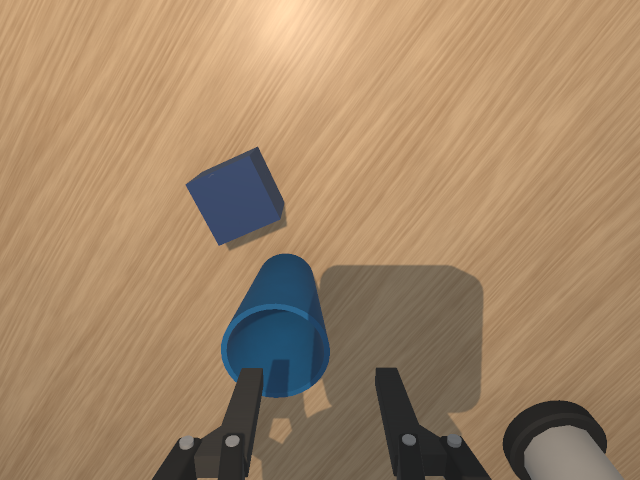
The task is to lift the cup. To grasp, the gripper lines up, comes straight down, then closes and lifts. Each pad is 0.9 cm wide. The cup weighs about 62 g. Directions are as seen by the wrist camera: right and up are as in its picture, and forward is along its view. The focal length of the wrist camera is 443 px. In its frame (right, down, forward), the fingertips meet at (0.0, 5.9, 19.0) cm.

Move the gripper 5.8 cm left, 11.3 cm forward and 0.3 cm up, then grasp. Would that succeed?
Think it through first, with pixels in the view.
Open fingertips: (199, 321) and (270, 320)
Their height above the table: 7.1 cm
Way in: clear.
The fingers overlap it by 3.7 cm from their tips.
Width at the pads: 0.7 cm
Once gripped, the pads press on it about 5° from head-on.
Weight: about 62 g
Center of mass: (281, 309), 2.9 cm horizontally from the middle of where it's gripped
The pads can hold that.
Answer: Yes
